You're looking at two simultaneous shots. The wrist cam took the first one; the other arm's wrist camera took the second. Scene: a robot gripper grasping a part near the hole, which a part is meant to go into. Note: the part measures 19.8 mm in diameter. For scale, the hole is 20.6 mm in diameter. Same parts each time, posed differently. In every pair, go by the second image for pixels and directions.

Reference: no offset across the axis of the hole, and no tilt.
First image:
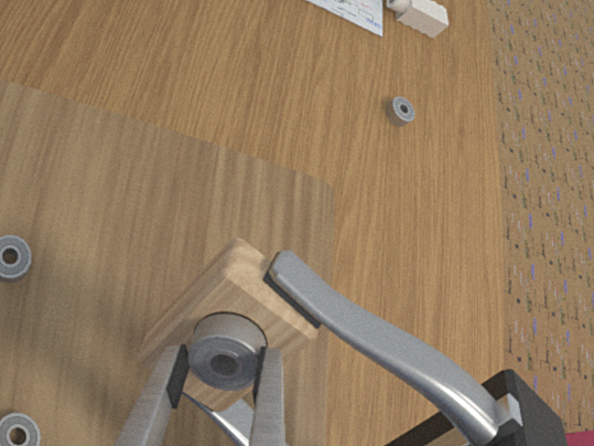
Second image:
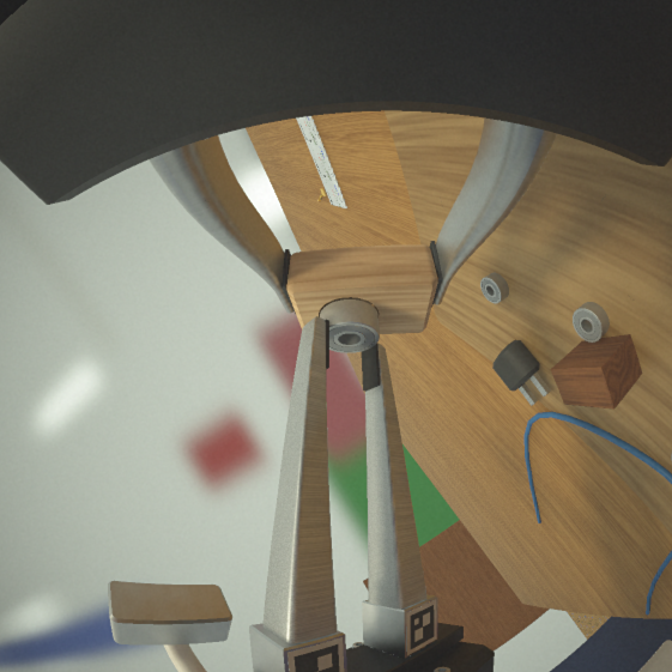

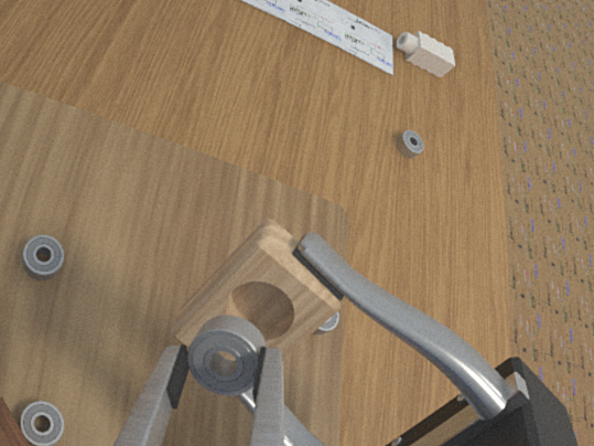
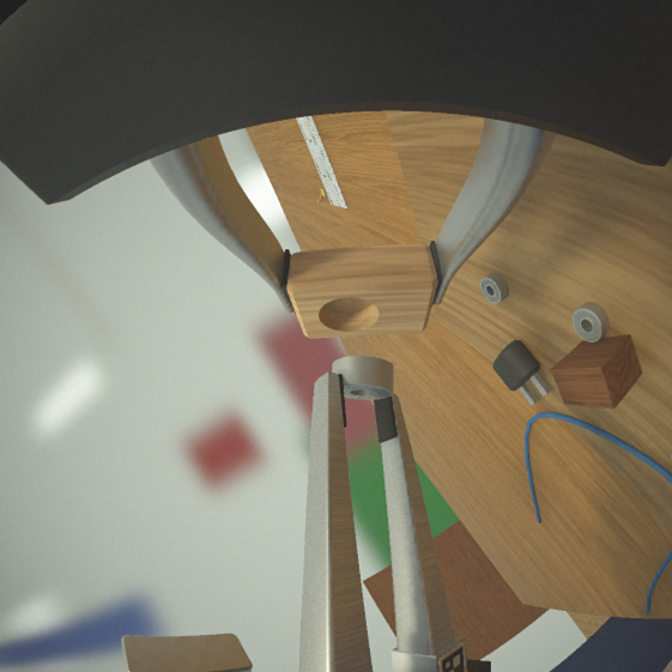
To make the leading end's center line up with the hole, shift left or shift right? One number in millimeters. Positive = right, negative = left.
-4.1
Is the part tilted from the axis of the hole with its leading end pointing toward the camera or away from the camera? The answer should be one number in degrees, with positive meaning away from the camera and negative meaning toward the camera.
-7
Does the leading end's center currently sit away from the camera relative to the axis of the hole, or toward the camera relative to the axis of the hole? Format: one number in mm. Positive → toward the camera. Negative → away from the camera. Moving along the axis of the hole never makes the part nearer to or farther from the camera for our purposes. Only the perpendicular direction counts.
-3.3
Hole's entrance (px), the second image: [348, 315]
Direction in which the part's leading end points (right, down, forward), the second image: [0.05, -0.96, 0.26]
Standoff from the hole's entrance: 17.8 mm

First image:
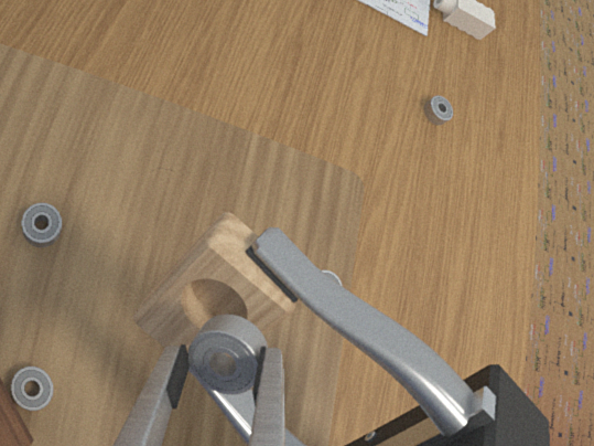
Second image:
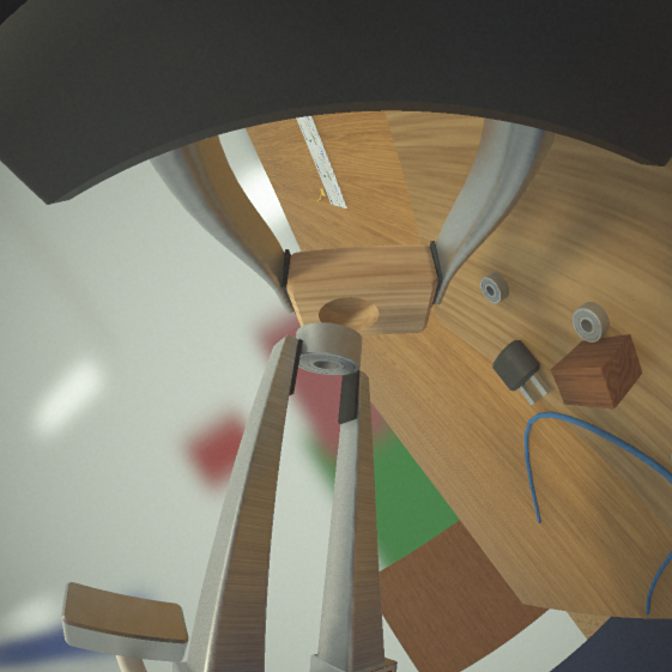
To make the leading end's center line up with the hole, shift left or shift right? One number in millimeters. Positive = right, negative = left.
6.2
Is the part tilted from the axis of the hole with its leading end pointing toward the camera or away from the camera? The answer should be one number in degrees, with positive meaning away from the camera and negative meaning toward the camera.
-7
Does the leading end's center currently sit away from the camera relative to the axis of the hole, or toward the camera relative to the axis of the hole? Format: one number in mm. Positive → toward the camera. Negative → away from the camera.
7.8
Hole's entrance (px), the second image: [348, 315]
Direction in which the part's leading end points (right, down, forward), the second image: [0.08, -0.96, 0.25]
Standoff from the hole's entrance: 13.1 mm

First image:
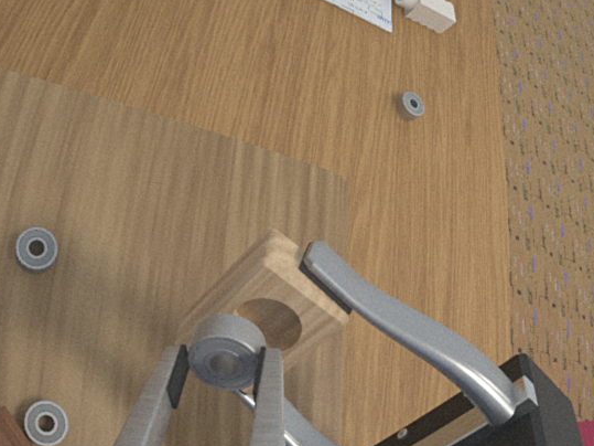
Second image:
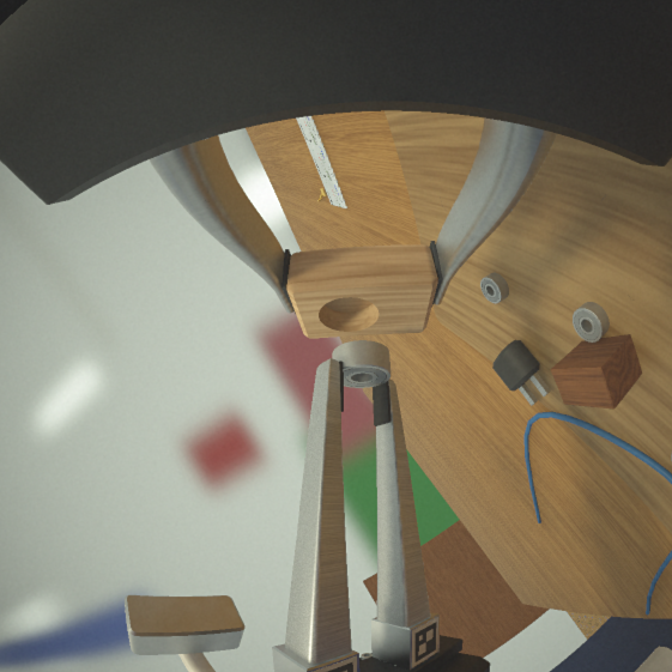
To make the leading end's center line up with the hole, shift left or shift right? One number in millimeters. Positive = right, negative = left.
-3.7
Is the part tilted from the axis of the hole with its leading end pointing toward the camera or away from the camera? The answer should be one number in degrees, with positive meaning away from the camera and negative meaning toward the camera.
-1
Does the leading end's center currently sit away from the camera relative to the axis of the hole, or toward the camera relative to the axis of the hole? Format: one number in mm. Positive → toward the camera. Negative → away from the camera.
-8.2
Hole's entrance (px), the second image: [348, 315]
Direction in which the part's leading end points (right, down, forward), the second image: [-0.02, -0.93, 0.36]
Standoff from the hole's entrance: 10.7 mm

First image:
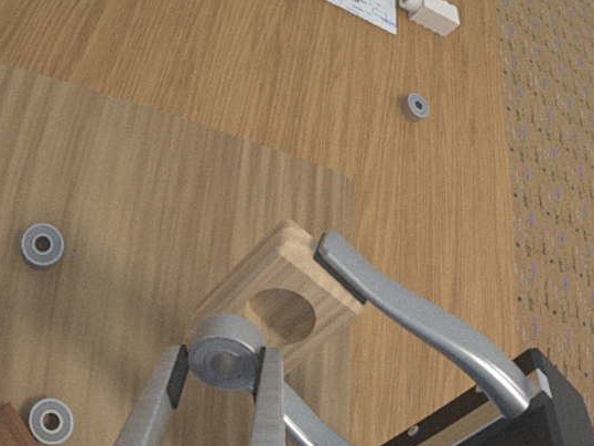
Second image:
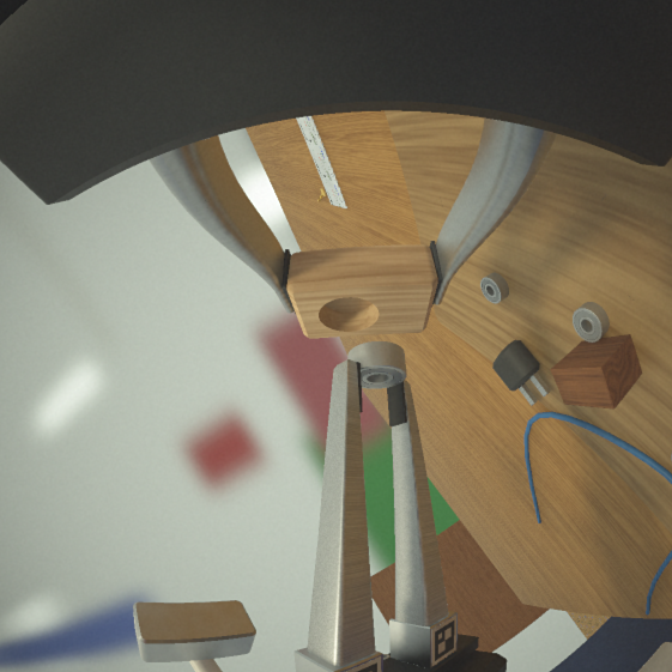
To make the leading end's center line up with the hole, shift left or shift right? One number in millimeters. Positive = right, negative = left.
-8.7
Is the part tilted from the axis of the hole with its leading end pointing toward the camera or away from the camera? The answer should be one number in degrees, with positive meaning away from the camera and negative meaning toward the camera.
0
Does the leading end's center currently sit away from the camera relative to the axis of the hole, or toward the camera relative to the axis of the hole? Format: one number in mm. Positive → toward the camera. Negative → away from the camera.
-9.0
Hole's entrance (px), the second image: [348, 315]
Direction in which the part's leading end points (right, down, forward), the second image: [-0.04, -0.93, 0.37]
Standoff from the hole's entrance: 11.1 mm

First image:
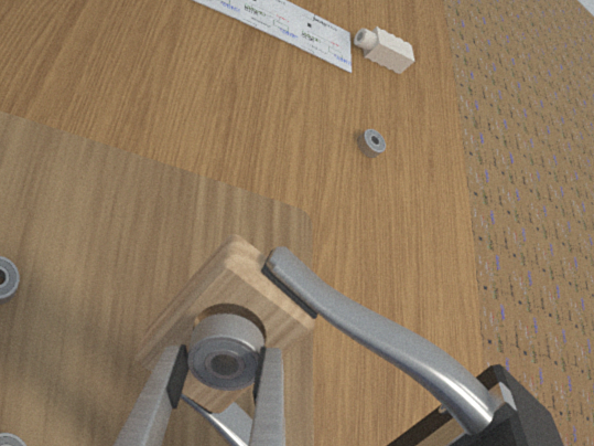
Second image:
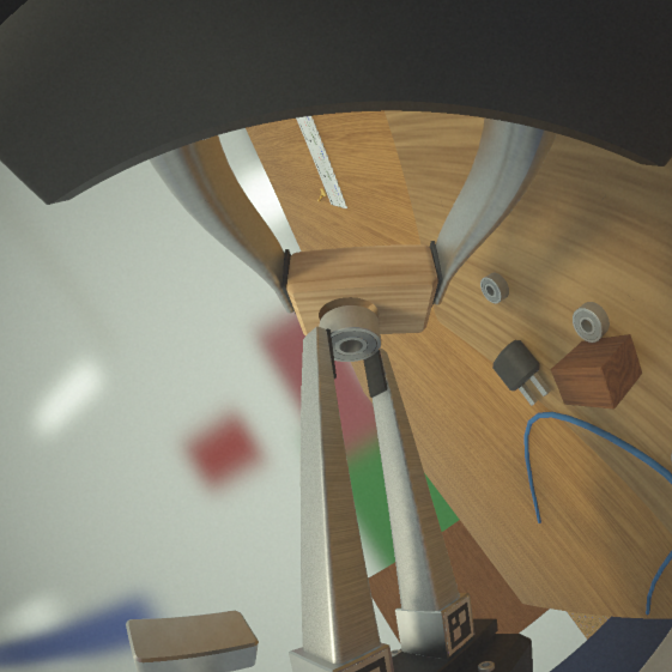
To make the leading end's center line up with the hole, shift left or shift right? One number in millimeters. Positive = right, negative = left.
0.0
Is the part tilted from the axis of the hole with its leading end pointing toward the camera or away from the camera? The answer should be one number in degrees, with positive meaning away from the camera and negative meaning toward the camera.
4
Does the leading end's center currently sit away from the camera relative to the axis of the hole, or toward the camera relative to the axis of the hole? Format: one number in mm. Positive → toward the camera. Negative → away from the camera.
0.0
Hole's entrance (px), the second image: [348, 315]
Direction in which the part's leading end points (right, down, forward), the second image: [-0.09, -0.89, 0.44]
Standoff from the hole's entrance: 3.6 mm
